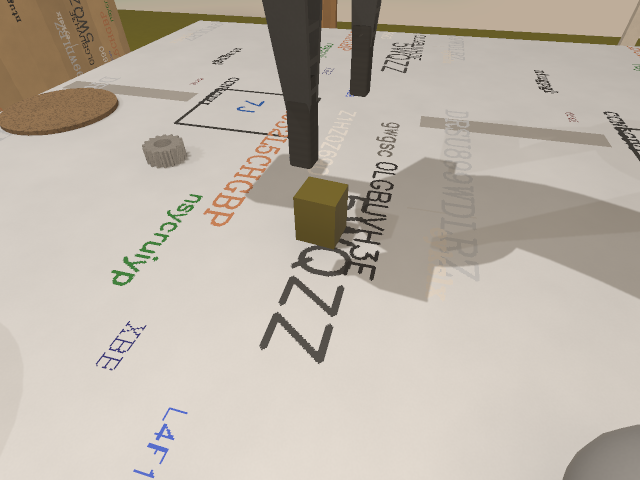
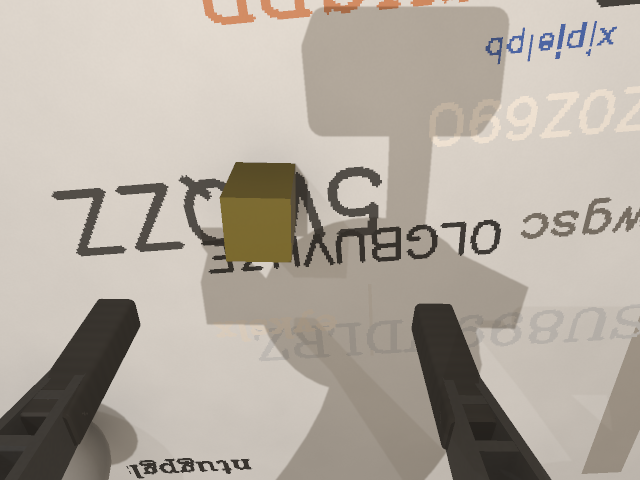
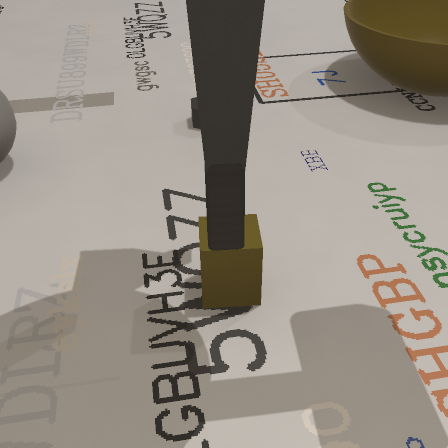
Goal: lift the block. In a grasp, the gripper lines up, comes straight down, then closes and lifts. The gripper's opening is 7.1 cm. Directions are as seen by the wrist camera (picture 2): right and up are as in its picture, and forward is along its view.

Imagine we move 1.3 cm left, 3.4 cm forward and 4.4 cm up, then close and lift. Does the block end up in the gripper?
No

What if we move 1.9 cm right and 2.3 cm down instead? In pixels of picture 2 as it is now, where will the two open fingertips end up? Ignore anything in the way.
(210, 400) and (484, 403)

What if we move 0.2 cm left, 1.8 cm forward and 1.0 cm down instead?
(157, 337) and (394, 340)

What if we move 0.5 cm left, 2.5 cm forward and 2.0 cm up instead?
(155, 235) and (379, 239)
